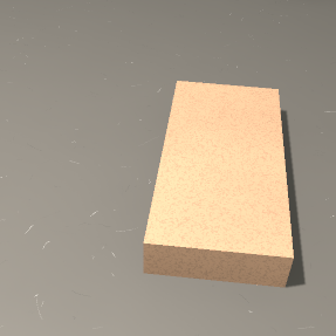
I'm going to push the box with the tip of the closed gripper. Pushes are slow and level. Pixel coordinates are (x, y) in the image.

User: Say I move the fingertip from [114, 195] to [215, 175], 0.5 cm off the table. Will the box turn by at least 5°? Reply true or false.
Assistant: false
